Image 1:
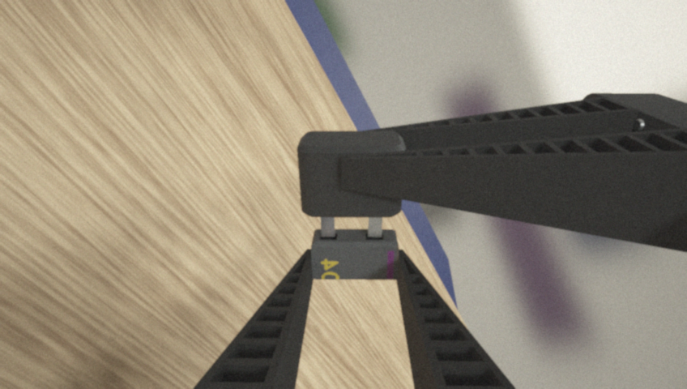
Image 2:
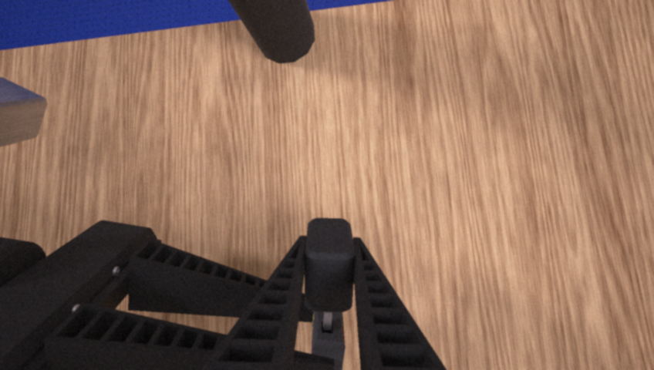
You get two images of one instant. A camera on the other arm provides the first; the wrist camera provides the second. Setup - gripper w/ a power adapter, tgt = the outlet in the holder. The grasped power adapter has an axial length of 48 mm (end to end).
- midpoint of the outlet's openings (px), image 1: x=351, y=236
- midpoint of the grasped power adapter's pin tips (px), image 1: x=351, y=235
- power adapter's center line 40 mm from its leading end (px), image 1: x=351, y=156
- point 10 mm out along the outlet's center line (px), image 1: x=351, y=217
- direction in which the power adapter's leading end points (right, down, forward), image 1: [0.01, 0.89, 0.46]
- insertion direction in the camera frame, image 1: [0.01, 0.92, 0.39]
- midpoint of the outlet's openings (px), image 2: x=326, y=313
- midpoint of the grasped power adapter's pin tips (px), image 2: x=327, y=312
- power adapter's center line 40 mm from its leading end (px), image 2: x=329, y=248
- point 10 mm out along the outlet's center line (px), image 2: x=328, y=298
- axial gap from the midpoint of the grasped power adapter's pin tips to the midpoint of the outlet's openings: 0.7 mm
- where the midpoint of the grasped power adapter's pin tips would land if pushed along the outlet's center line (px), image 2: x=327, y=313
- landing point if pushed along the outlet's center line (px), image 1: x=351, y=236
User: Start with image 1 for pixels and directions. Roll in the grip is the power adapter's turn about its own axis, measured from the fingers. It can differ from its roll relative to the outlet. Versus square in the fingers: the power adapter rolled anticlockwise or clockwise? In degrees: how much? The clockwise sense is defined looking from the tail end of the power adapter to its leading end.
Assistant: anticlockwise, 2 deg
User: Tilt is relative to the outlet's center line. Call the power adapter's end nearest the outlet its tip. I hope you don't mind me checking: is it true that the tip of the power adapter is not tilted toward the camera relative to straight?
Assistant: Yes
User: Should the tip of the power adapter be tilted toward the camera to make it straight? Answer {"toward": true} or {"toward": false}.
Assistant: {"toward": true}
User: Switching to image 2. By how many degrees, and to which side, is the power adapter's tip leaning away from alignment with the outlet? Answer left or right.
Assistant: 4 degrees, right
